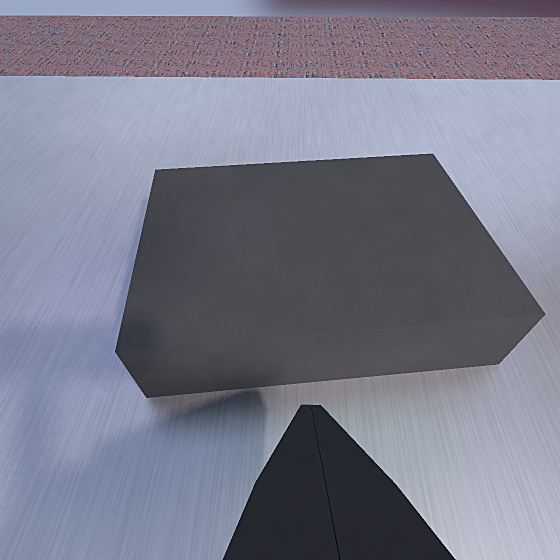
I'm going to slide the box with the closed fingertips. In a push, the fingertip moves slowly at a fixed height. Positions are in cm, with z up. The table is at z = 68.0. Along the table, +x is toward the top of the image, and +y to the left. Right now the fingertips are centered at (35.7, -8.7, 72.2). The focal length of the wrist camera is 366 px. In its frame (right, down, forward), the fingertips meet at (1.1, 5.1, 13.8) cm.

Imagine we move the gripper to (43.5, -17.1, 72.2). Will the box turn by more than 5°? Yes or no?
Yes
